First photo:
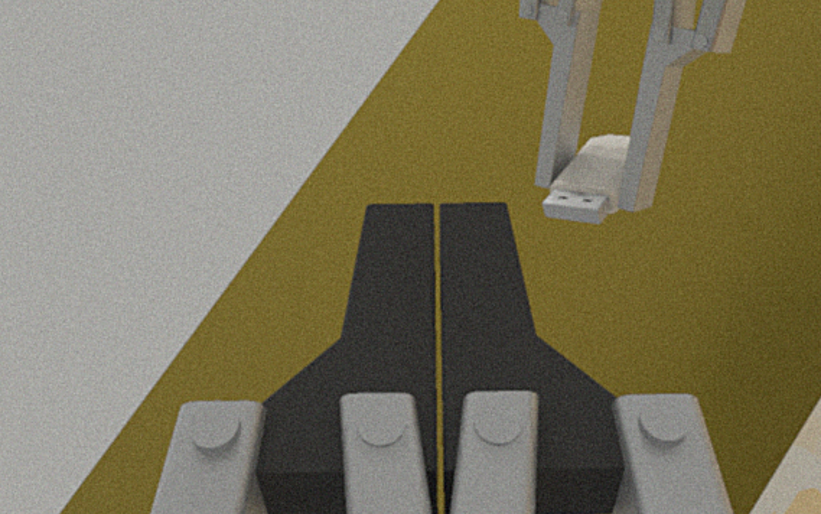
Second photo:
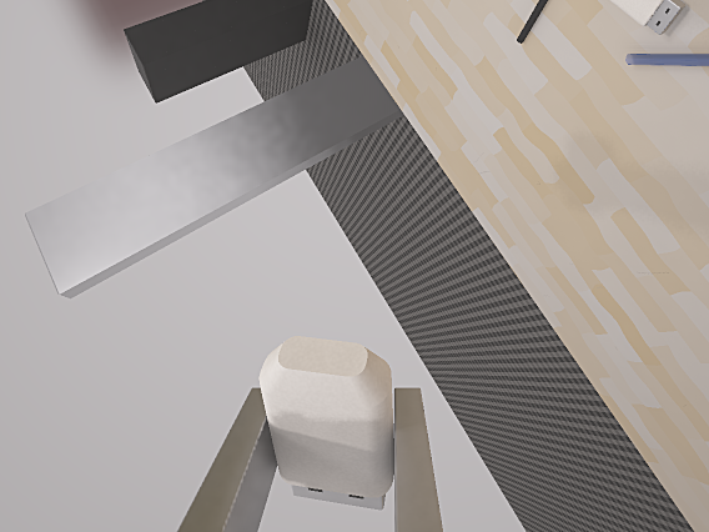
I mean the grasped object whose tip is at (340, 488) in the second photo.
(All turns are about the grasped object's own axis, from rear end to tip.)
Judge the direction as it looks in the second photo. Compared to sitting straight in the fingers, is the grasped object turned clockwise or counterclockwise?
Clockwise
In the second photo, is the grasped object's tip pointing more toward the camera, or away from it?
Away
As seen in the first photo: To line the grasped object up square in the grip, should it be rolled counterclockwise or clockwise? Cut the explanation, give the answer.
Clockwise
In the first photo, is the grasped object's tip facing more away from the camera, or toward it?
Toward
